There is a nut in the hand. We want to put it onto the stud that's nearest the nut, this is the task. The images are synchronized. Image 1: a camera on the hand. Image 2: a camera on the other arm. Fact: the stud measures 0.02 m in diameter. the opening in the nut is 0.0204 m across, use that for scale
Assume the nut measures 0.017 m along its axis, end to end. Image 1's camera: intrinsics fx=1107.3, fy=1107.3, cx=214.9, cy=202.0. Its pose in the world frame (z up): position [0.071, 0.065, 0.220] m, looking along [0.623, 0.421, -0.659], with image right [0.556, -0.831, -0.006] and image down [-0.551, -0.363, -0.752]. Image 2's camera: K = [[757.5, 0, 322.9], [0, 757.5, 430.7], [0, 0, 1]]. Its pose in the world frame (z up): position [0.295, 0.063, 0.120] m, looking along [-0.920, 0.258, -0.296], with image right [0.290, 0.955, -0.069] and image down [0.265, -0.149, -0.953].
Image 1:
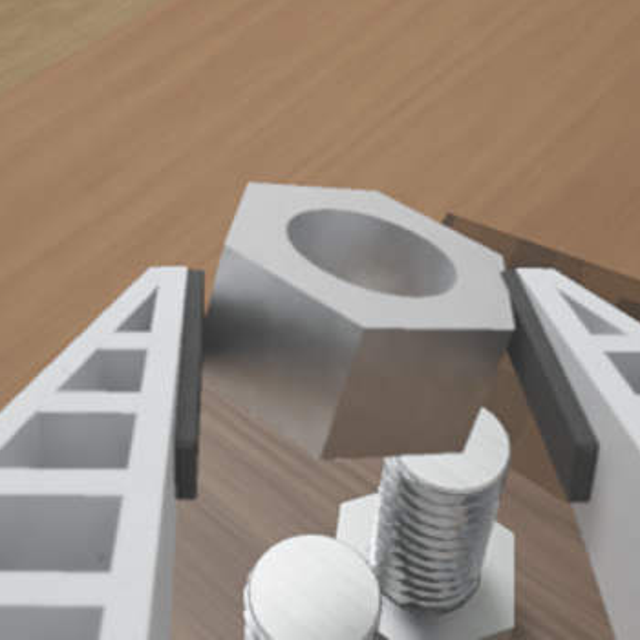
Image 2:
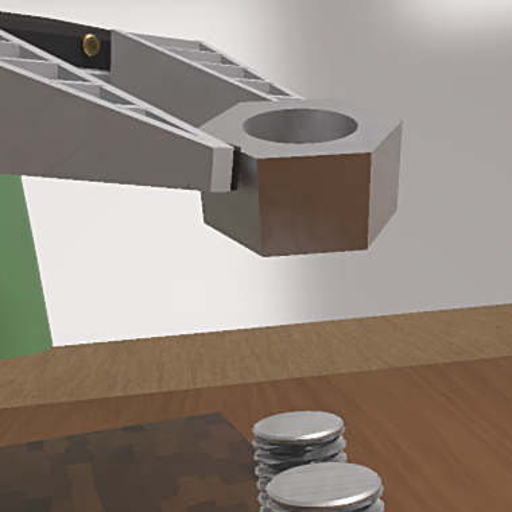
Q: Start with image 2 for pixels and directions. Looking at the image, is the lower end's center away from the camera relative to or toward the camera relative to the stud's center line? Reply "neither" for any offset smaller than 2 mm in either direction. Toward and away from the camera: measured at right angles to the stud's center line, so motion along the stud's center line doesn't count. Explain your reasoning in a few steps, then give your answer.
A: Image 2: lower end at (301, 218), stud at (297, 423)
Image 1: lower end at (330, 372), stud at (314, 592)
Let g be the gap along the axis, d the offset away from image 2's camera, and s the offset to the right in image 2
s ≈ 4.0 mm
In image 2 it looks 38.7 mm out along the axis: 0.96 g + 0.28 d = 38.7
In image 1 it looks 25.2 mm out along the axis: 0.49 g - 0.68 d + 0.55 s = 25.2
Solving: g = 41.5 mm, d = -3.9 mm
So: toward

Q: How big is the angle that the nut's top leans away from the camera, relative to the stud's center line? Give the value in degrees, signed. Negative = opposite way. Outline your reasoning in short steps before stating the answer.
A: If it were straight, the nut would be seen about 89° from end-on
It's seen about 67° from end-on
Its top leans 89 - 67 = 22° toward the camera, so its lower end points away from the camera
So: -22

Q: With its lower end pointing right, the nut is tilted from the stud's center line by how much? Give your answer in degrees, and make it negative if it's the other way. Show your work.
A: Lower end at (301, 218)
10 mm back along its center line: (300, 165)
If it were straight, that would be at (297, 162)
The difference has a component of 2.8 px right
At about 5.45 px/mm, that's 2.8 / 5.45 = 0.5 mm
Its top leans asin(0.5 / 10) = 3° that way, so its lower end points left
So: -3
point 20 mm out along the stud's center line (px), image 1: (322, 512)
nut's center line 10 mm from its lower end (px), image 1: (354, 302)
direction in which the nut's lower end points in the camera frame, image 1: [-0.23, 0.88, 0.40]
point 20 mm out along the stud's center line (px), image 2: (290, 328)
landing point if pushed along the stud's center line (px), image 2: (317, 426)
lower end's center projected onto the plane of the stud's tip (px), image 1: (313, 557)

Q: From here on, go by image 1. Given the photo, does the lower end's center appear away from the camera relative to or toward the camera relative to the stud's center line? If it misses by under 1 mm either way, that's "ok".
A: away

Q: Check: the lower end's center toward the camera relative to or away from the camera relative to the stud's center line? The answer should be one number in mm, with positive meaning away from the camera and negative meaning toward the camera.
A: 5.4
